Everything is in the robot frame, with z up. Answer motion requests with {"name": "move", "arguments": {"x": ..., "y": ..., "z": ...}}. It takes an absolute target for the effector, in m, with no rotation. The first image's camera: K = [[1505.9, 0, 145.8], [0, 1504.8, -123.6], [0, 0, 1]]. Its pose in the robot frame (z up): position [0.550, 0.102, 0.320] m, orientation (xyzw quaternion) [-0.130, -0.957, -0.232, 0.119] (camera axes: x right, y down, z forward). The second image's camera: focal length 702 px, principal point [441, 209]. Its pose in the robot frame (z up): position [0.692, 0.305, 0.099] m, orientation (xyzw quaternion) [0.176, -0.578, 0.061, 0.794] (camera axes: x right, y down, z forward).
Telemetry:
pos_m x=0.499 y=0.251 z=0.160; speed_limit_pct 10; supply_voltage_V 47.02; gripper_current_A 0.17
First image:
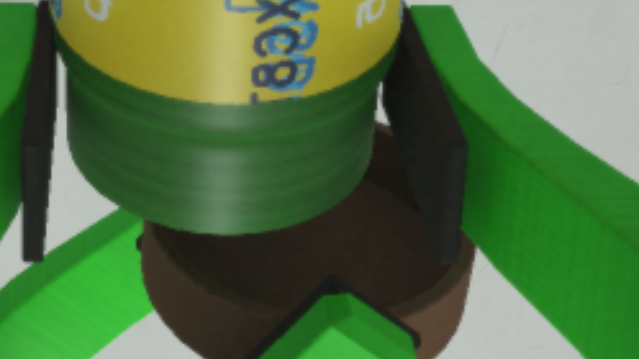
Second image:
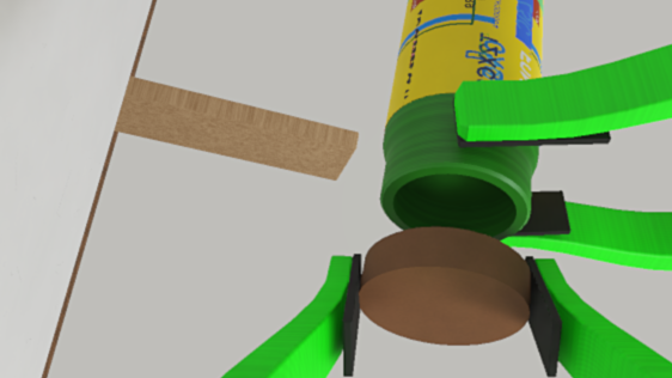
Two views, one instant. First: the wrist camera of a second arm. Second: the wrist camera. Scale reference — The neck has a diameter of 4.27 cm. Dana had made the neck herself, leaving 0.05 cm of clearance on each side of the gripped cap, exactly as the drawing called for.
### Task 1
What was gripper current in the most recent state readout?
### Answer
0.17 A
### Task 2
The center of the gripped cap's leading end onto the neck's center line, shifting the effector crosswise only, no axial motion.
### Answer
{"name": "move", "arguments": {"x": 0.512, "y": 0.248, "z": 0.156}}
